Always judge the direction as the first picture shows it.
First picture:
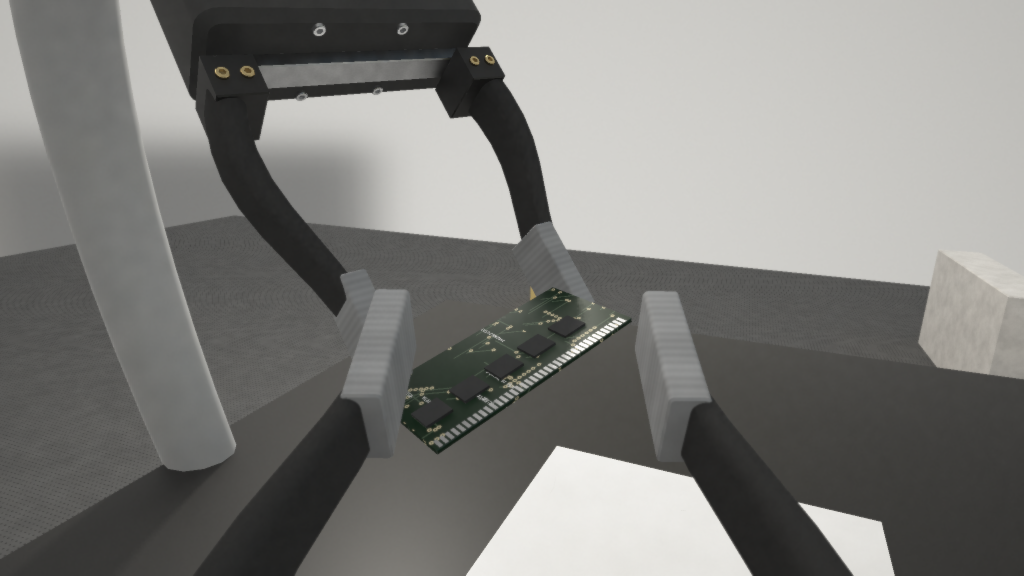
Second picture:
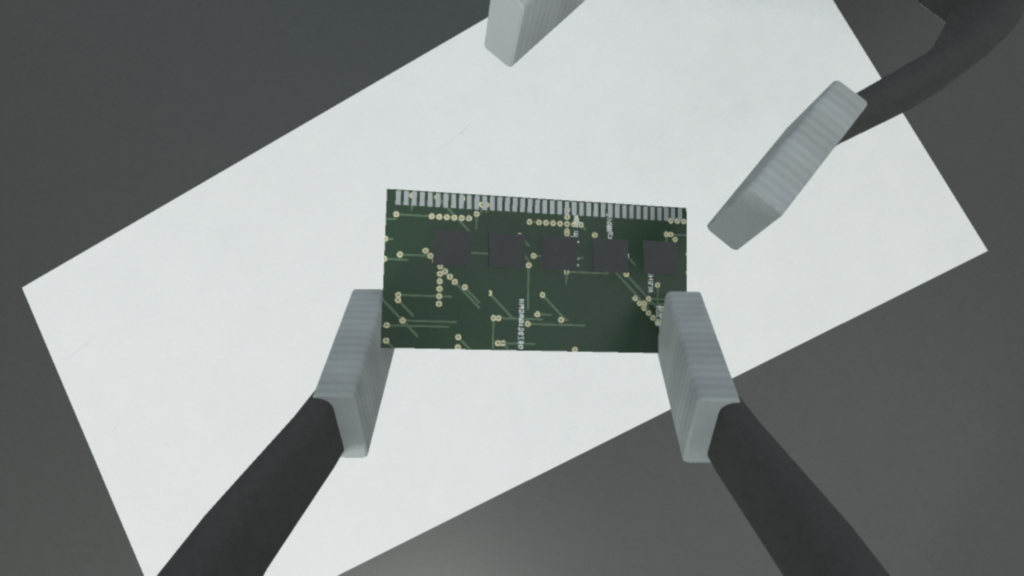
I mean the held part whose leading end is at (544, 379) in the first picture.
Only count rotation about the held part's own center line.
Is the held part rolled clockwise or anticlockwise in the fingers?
anticlockwise
